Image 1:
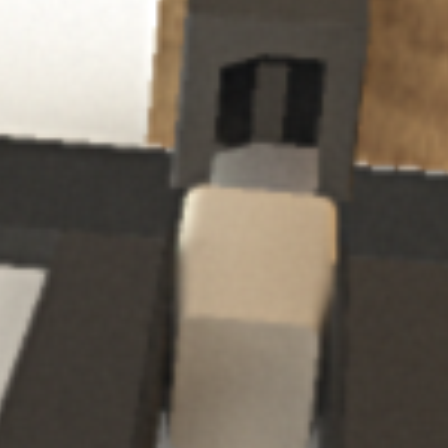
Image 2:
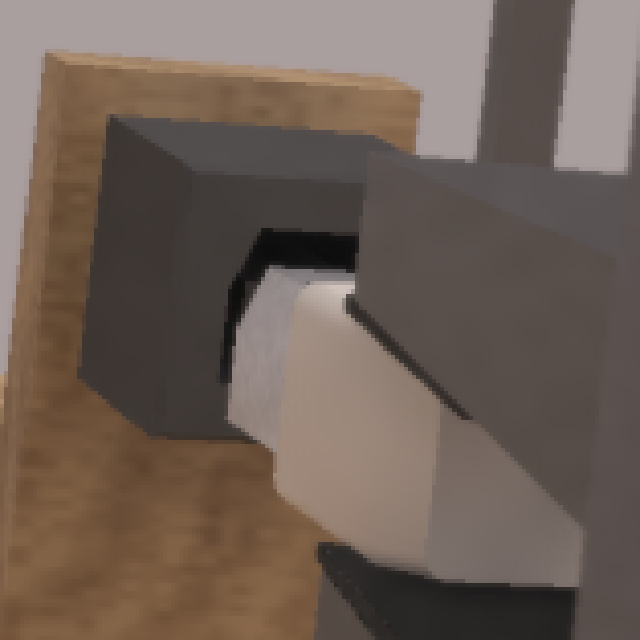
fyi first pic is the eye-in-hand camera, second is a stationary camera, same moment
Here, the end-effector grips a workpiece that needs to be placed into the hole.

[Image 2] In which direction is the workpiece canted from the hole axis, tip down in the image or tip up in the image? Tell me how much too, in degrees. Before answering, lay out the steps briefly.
Tip at (315, 346)
20 mm back along its center line: (454, 431)
If it were straight, that would be at (453, 441)
The difference has a component of 9.3 px up in the image
At about 22.59 px/mm, that's 9.3 / 22.59 = 0.4 mm
Its rear end leans asin(0.4 / 20) = 1° that way, so its tip points down in the image
So: down, 1°
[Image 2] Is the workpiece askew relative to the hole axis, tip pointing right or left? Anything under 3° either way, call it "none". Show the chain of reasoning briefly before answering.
Tip at (315, 346)
20 mm back along its center line: (454, 431)
If it were straight, that would be at (453, 441)
The difference has a component of 1.0 px right
At about 21.81 px/mm, that's 1.0 / 21.81 = 0.0 mm
Its rear end leans asin(0.0 / 20) = 0° that way
So: none
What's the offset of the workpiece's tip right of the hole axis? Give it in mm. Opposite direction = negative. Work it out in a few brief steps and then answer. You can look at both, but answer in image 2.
Tip at (315, 346), hole at (309, 310)
Gap along the axis ≈ 9.8 mm
Pushed straight in, it lands at (254, 305)
Its miss has a component of 54.8 px left
Scale that way ≈ 19.56 px/mm
Offset = 54.8 / 19.56 = 2.8 mm
So: -2.8
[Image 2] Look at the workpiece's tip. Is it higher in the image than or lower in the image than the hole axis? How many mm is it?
higher, 0.5 mm
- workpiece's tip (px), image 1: (262, 194)
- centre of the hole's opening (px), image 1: (269, 108)
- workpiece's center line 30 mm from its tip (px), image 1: (244, 383)
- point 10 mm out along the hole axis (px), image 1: (267, 158)
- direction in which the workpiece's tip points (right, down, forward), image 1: [-0.06, -0.33, 0.94]
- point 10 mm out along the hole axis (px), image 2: (372, 352)
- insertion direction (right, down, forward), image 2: [-0.31, -0.09, 0.95]
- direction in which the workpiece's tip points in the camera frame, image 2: [-0.31, -0.07, 0.95]
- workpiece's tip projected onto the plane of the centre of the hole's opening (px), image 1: (264, 143)
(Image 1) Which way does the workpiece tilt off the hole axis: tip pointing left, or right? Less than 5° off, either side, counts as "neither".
neither
